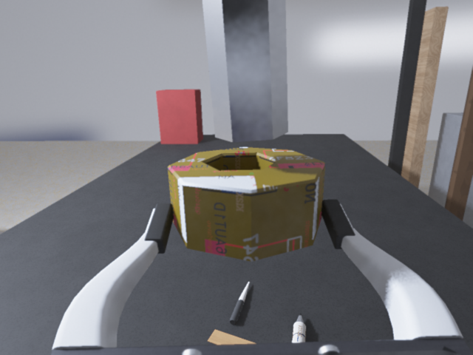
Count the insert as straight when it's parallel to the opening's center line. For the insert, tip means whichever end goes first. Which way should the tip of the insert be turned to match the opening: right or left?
Left
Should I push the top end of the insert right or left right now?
Right
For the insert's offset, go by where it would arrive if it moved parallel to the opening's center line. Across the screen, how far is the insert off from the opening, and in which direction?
5.5 mm to the right
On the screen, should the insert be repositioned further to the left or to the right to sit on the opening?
It should be repositioned further to the left.
